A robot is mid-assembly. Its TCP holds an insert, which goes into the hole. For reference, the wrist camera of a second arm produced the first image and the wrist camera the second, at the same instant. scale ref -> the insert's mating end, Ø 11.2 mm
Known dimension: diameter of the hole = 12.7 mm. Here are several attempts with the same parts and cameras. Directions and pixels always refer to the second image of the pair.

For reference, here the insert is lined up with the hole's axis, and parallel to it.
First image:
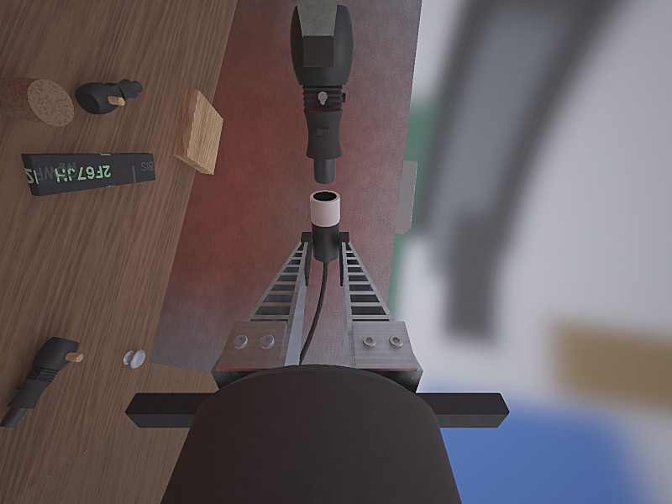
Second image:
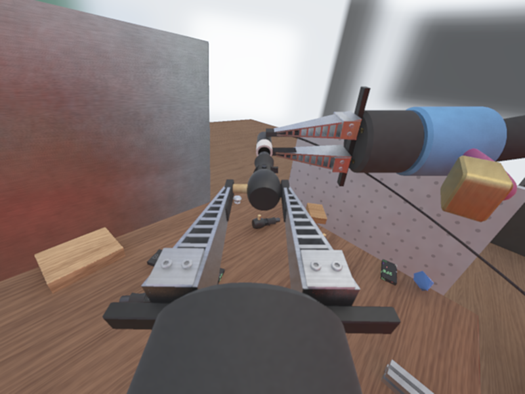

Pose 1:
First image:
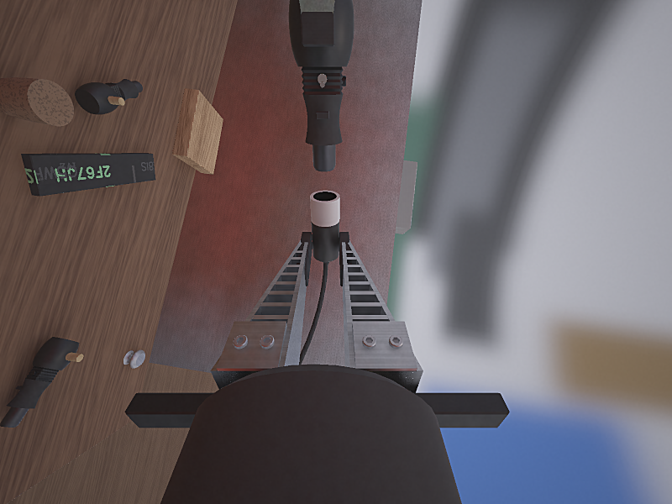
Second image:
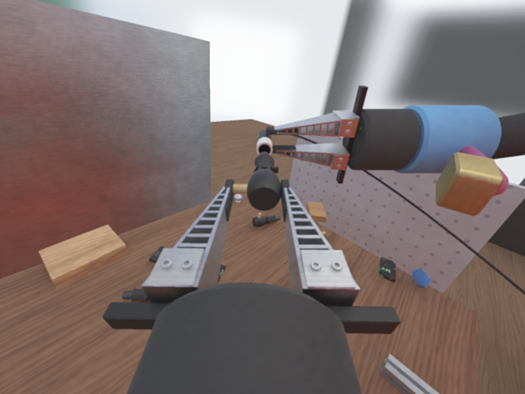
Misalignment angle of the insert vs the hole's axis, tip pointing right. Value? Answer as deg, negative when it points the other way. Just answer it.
0
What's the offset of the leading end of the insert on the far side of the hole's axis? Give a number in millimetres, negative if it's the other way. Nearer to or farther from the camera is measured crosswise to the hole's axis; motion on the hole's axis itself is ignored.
0.0
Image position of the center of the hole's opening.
(264, 150)

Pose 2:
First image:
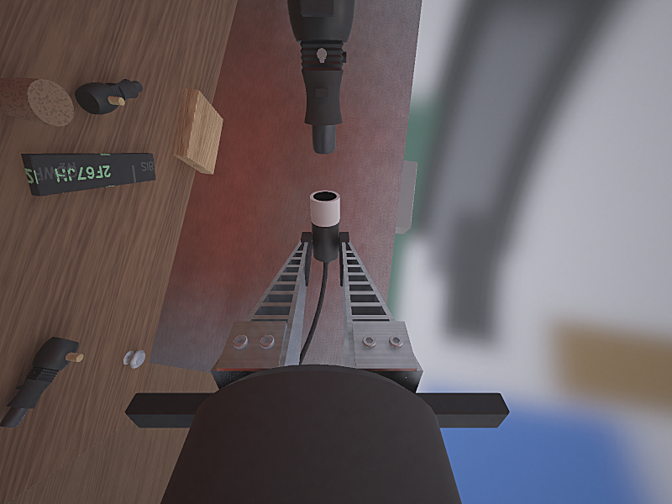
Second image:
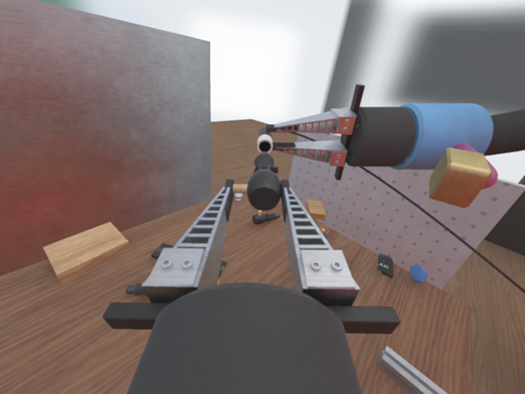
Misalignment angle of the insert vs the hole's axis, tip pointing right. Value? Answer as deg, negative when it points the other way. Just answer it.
0
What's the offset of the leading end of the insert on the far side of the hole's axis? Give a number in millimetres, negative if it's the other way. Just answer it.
0.0
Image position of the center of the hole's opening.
(264, 146)

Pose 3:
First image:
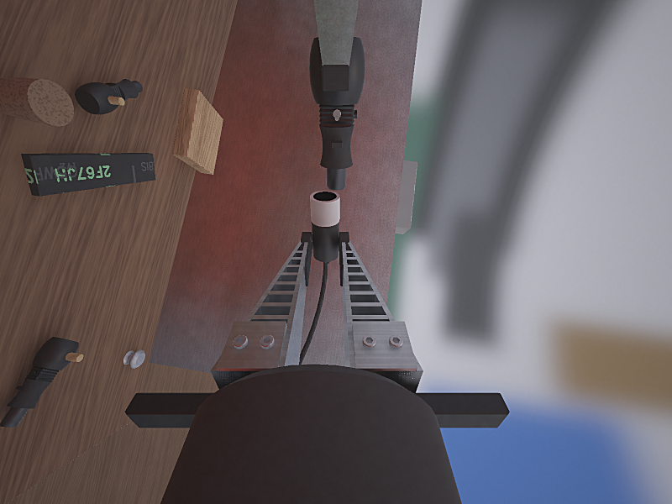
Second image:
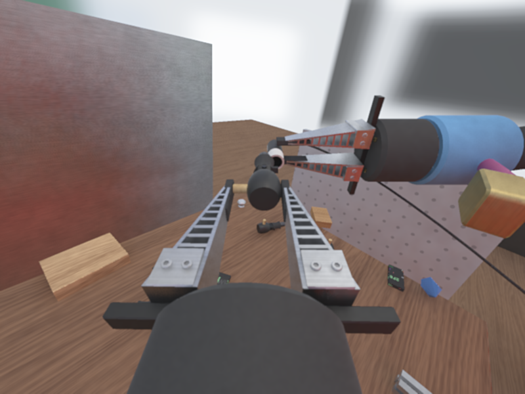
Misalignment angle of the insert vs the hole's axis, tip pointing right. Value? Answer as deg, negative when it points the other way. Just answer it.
0
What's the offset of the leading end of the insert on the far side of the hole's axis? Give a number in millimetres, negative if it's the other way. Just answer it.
-7.0
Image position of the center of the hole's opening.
(275, 162)
